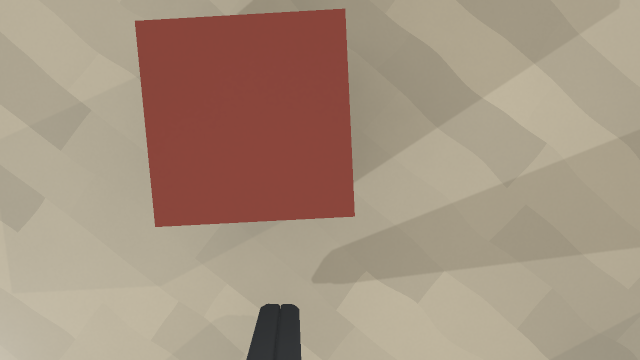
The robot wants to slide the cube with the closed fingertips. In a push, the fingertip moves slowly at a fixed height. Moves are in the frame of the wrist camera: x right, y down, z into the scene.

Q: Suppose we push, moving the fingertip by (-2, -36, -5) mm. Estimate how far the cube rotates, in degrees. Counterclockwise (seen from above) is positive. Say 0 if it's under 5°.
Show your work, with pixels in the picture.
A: The push goes from (280, 310) to (272, 167).
In the picture, it goes mostly up.
The center of mass is at (260, 121). Projected to the push's height, it's at (266, 121).
The push's line passes through the center of mass.
Pushing up, through the center of mass, slides it with almost no turn.
Answer: 0

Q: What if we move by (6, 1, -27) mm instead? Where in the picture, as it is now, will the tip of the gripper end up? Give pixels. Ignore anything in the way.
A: (297, 352)

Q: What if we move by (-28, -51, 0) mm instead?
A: (172, 109)

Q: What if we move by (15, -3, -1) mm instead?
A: (340, 298)
